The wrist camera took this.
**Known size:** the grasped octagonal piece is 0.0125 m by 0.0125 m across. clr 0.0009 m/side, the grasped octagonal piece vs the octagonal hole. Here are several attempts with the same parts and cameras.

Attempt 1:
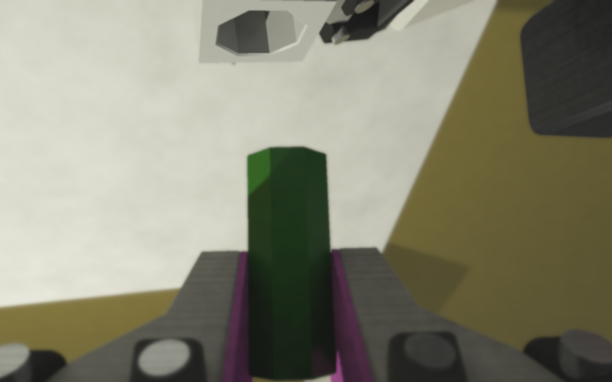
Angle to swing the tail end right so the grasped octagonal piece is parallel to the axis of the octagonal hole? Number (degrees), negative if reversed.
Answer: 5

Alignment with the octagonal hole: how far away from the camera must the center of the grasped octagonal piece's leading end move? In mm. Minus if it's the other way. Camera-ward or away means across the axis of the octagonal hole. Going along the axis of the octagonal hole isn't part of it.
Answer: 1.7

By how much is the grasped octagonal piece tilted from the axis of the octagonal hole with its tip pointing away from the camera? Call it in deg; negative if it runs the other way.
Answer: 5

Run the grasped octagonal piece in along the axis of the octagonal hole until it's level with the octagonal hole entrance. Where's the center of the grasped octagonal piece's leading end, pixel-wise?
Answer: x=270, y=29

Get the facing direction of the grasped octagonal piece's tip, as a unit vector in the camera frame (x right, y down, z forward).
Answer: [-0.02, -0.98, 0.19]

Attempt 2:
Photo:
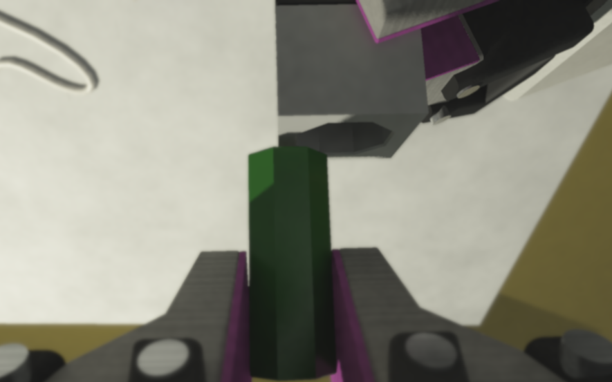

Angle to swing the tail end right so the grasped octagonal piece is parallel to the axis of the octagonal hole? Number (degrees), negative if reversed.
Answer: 0

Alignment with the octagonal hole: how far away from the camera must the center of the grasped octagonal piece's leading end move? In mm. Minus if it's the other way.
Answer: -1.5

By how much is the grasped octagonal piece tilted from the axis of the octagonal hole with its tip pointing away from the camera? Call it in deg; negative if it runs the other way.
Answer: 0

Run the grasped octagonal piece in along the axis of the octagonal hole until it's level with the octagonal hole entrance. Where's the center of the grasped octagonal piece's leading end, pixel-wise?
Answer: x=286, y=146

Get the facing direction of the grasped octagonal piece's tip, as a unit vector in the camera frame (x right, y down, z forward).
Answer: [-0.02, -0.98, 0.19]

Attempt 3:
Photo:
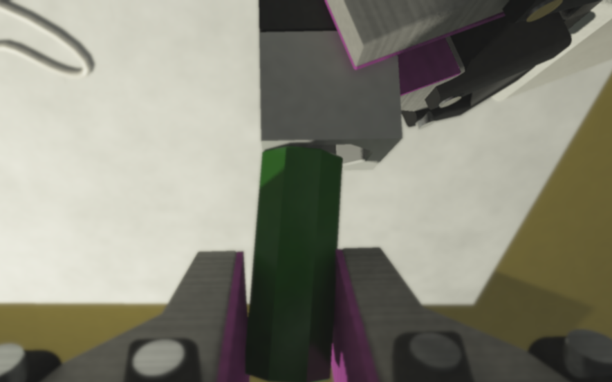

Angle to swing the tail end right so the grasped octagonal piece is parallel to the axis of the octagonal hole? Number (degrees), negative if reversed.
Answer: 6

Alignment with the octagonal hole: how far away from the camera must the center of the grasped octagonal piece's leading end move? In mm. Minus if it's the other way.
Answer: 3.5

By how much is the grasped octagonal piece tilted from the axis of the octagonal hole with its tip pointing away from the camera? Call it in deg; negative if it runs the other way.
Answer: 0

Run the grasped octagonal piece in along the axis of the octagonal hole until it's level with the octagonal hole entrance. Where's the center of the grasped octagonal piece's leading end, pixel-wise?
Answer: x=301, y=153

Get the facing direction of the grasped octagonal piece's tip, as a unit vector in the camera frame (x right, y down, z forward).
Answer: [0.07, -0.99, 0.14]

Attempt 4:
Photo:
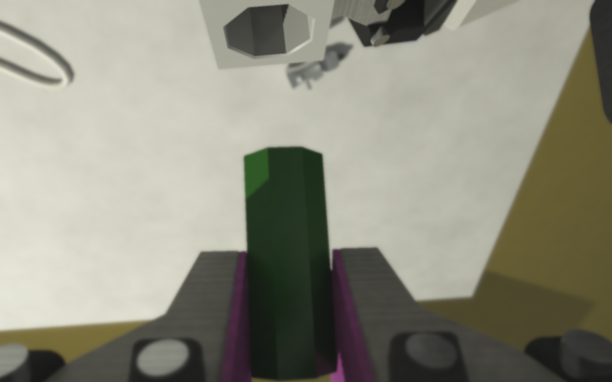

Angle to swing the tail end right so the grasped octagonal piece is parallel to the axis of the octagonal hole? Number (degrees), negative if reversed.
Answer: 3

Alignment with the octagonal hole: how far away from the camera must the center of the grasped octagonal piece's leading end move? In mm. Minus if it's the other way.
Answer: -0.7

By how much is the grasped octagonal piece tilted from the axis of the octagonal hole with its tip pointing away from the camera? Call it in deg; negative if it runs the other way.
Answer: 0

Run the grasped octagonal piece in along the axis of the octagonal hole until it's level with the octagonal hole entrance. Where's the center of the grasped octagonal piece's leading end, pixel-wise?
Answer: x=269, y=36

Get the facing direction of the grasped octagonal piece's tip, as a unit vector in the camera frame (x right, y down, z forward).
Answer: [-0.05, -0.98, 0.19]

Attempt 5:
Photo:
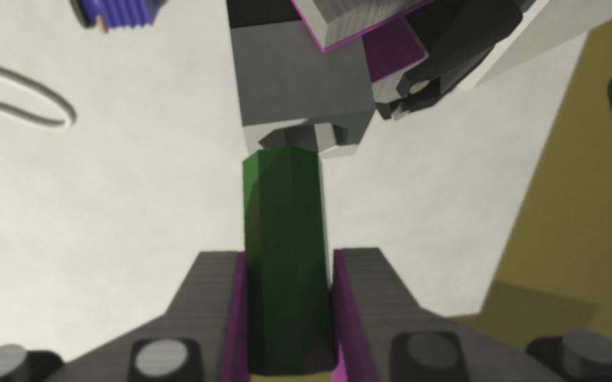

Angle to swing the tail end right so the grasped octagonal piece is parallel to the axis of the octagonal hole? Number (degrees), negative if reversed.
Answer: 5

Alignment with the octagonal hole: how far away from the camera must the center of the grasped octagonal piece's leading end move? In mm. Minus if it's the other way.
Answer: 2.5

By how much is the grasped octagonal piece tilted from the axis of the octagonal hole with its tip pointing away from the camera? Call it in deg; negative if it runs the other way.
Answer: 3

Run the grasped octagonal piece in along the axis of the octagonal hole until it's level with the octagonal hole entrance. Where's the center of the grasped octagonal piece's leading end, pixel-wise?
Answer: x=279, y=141

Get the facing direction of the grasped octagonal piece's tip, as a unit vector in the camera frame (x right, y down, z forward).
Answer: [-0.05, -0.96, 0.26]

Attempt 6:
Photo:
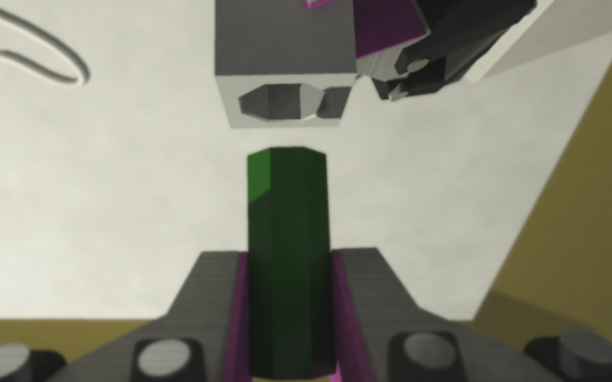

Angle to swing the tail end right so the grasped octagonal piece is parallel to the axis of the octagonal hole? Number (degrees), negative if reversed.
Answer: 0

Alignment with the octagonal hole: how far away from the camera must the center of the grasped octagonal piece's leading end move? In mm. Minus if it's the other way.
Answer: 0.0

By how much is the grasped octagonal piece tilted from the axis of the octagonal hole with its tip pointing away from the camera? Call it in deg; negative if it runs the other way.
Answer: 0

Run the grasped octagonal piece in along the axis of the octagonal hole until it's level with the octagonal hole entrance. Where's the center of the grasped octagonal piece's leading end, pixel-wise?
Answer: x=285, y=104

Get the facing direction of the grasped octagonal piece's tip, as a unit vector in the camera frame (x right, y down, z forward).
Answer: [-0.02, -0.98, 0.19]

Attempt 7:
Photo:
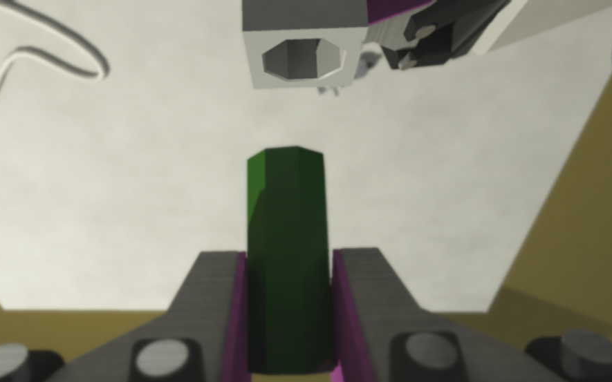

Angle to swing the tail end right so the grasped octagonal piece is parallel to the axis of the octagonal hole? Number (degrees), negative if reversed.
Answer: 0

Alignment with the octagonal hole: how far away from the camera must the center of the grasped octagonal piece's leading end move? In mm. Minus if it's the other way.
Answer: 4.2

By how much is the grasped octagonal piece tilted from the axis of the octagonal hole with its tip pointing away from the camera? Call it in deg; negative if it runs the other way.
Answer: 5

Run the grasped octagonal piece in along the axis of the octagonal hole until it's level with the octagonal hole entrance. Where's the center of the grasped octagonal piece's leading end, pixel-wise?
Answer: x=284, y=50

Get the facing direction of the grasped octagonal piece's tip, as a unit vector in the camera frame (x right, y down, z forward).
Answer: [-0.02, -0.96, 0.27]
